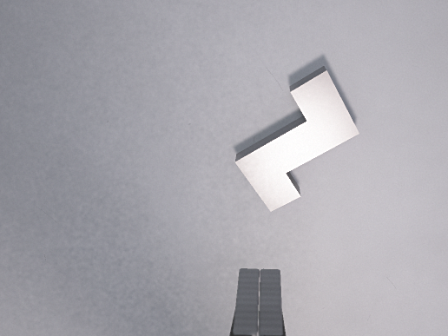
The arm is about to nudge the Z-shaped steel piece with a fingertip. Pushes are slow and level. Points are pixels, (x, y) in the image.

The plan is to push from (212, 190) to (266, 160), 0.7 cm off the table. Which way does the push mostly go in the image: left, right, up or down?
right

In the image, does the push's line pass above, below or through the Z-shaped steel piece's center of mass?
Through it

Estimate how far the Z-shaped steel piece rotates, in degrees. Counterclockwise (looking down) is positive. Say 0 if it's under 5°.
0
